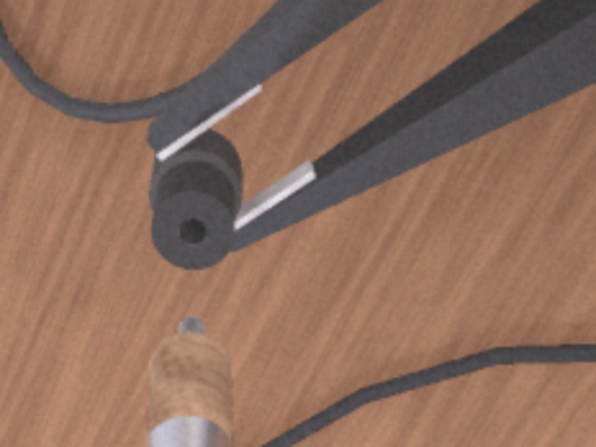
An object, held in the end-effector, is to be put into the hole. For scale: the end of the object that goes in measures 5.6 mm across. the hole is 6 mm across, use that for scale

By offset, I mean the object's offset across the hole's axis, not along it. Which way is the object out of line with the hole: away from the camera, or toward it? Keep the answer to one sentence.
It is out of line away from the camera.
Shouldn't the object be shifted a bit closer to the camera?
Yes
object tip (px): [192, 325]
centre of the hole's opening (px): [193, 232]
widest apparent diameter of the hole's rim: 28 px
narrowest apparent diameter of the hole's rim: 26 px
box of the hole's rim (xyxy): [179, 219, 206, 244]
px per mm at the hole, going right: 4.7
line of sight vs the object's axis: 34°
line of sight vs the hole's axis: 28°
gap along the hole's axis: 21 mm
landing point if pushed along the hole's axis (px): [195, 273]
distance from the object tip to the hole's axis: 10 mm
